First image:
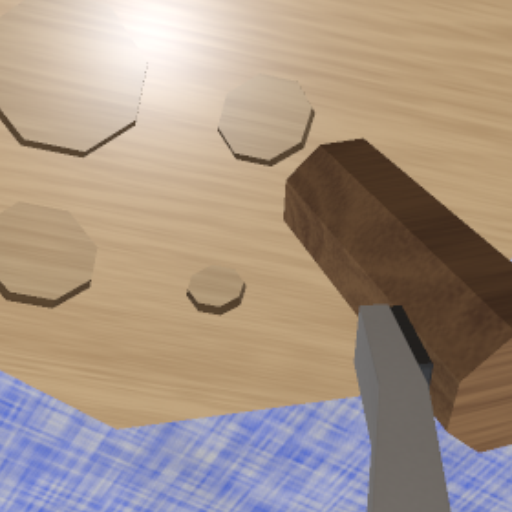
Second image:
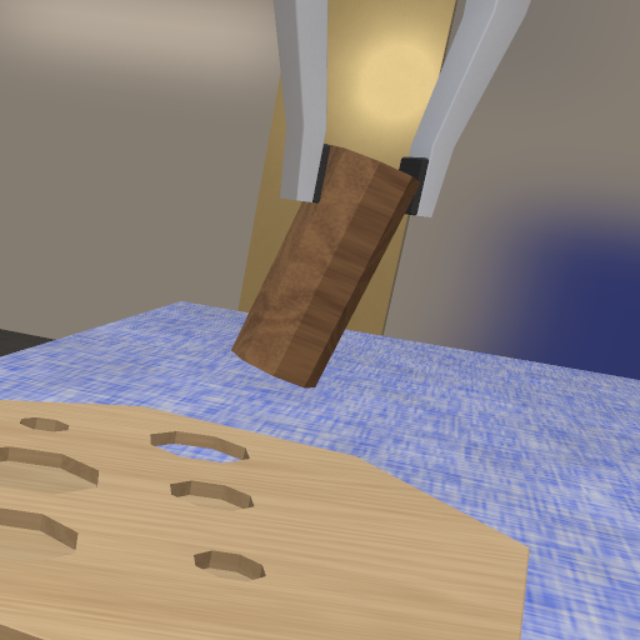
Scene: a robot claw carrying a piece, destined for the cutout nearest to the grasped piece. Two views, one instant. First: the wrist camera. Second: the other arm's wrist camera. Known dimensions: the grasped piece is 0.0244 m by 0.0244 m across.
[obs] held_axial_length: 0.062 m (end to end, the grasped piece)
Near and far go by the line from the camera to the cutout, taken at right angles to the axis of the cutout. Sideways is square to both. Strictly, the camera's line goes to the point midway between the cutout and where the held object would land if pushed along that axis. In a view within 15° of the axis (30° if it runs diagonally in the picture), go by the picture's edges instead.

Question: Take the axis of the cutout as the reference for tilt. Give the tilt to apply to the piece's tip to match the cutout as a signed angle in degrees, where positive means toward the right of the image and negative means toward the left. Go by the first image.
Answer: +11°
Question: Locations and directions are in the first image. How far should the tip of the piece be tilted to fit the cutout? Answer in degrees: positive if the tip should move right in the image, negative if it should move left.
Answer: +11°
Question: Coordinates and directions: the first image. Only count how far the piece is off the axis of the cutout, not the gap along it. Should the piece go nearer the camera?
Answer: Yes
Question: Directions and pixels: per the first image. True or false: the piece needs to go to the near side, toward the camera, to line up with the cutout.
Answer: True
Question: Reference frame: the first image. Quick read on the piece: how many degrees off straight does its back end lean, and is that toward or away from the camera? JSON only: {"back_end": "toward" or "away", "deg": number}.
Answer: {"back_end": "away", "deg": 11}
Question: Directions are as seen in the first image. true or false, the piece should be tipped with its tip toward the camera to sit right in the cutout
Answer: false
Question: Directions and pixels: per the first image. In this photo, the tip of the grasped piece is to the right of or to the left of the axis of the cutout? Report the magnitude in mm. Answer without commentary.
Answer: 8.3 mm right
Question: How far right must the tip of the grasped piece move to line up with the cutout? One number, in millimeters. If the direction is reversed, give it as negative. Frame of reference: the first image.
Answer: -8.3
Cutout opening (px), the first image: (266,121)
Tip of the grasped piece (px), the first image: (336,191)
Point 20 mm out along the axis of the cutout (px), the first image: (276,147)
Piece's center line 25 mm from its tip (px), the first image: (395,253)
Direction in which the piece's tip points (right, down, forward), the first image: [-0.26, -0.51, 0.82]
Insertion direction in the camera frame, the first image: [0.00, -0.46, 0.89]
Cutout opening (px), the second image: (211,495)
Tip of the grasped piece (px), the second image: (272,368)
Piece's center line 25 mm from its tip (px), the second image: (312,289)
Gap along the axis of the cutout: 40.8 mm
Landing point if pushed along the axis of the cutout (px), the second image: (247,500)
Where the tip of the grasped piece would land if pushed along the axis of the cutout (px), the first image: (304,130)
